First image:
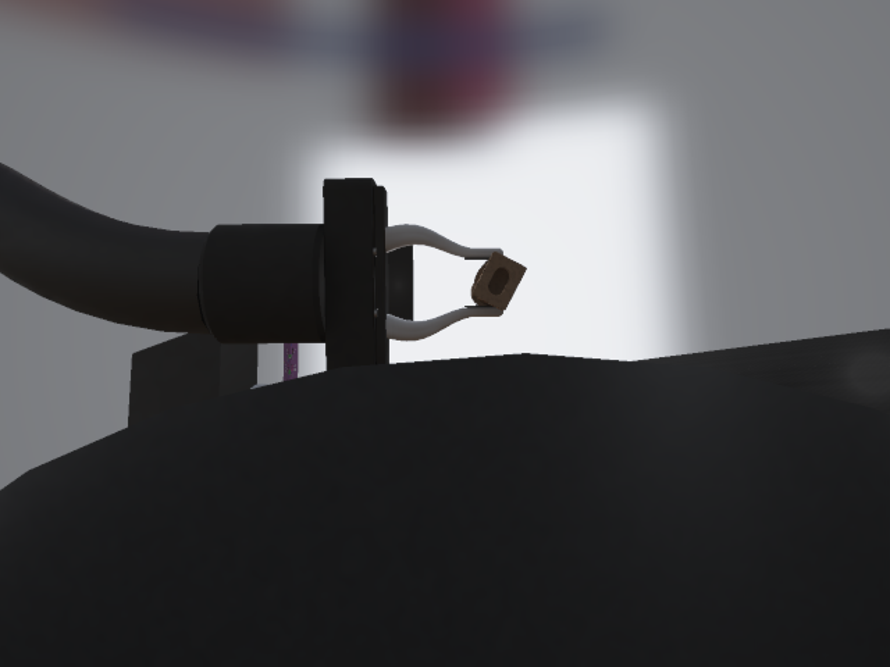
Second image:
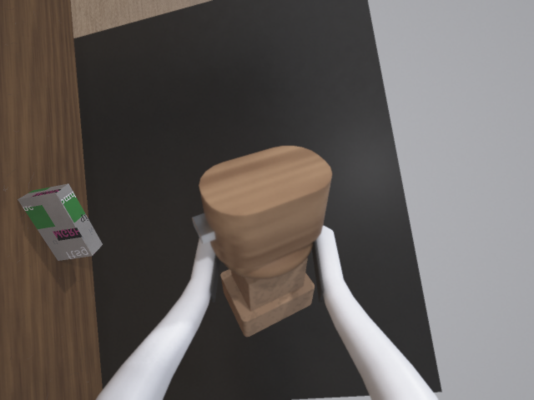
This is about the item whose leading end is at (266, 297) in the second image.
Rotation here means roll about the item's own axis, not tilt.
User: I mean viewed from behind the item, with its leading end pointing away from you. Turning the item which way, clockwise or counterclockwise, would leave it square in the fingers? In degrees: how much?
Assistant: 28 deg clockwise

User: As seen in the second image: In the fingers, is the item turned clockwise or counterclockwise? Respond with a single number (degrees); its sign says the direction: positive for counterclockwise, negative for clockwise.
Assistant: +28

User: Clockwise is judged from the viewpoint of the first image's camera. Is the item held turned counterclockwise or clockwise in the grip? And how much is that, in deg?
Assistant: 28 deg clockwise
